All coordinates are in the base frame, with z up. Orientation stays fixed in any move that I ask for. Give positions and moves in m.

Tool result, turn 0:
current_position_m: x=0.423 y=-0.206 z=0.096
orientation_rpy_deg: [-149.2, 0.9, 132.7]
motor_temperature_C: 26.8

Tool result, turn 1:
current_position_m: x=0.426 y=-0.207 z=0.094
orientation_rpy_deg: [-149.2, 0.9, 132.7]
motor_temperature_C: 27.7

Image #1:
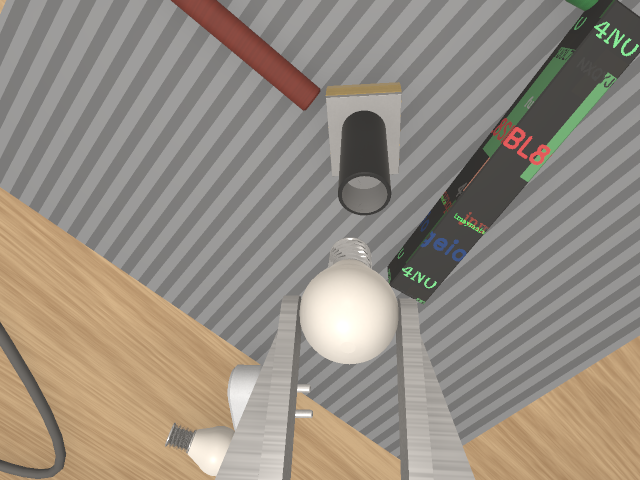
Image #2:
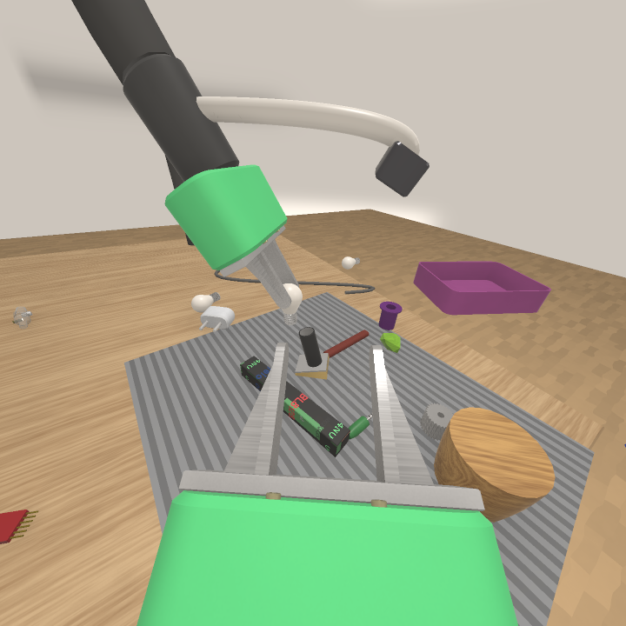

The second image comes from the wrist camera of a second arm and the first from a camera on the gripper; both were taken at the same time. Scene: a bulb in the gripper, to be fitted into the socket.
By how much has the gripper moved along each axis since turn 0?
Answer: x=0.003 y=-0.001 z=-0.002
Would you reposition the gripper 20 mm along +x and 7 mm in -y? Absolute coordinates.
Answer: x=0.446 y=-0.214 z=0.094
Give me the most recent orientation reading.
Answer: [-149.2, 0.9, 132.7]
